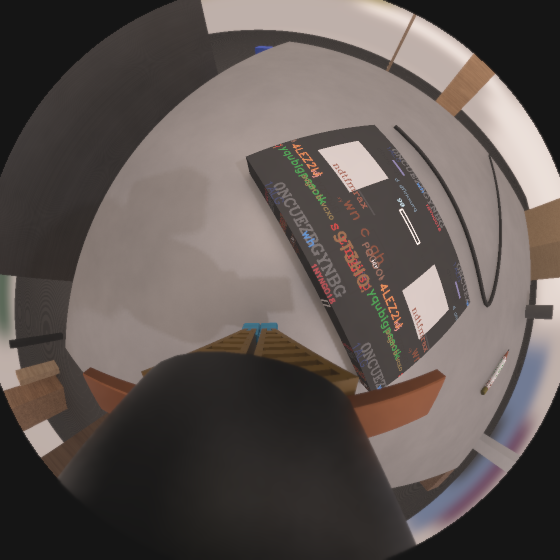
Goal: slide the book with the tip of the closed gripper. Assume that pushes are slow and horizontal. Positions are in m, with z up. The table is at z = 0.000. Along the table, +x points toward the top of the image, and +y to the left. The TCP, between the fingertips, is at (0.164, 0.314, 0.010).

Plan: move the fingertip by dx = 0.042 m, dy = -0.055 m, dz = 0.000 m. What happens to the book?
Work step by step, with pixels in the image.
The push goes from (260, 329) to (347, 262).
In the image, it goes mostly right.
The center of mass is at (384, 235).
The push's line passes through the center of mass.
Pushing right, through the center of mass, slides it with almost no turn.
Answer: It slides along with almost no turn.
